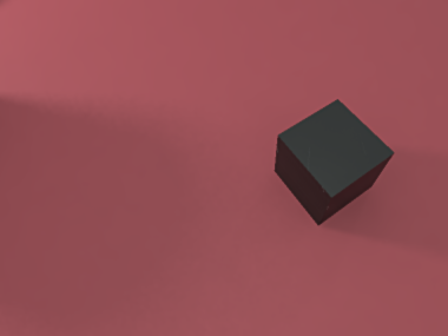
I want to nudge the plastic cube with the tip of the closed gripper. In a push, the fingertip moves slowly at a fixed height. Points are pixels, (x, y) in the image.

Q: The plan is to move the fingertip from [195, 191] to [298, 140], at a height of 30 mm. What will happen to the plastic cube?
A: It slides, and turns clockwise by about 20° (seen from above).
